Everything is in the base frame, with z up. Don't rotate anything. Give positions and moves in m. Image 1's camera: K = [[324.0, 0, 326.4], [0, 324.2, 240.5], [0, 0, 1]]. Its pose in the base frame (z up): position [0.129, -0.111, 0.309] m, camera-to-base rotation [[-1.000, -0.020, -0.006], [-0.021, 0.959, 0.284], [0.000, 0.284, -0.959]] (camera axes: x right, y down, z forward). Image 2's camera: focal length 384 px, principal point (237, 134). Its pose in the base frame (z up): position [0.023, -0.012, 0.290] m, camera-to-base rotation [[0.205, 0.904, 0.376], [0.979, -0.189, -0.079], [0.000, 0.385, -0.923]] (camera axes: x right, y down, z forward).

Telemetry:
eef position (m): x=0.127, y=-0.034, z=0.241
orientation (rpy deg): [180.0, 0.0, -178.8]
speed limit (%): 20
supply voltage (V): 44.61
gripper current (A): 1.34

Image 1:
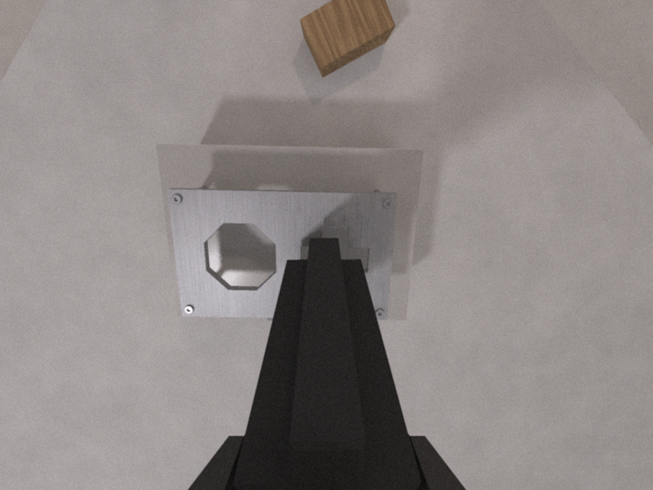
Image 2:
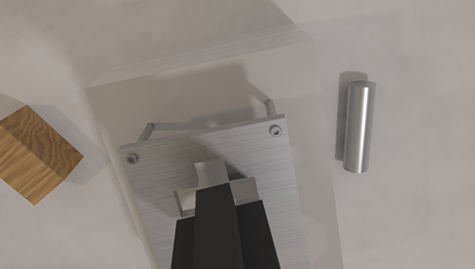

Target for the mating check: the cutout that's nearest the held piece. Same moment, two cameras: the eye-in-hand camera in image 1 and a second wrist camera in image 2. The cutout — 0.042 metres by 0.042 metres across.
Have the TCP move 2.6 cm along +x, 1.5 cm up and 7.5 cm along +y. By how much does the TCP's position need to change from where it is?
x=0.026, y=0.075, z=0.015
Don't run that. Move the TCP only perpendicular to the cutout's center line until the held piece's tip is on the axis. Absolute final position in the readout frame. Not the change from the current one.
x=0.121, y=-0.036, z=0.241
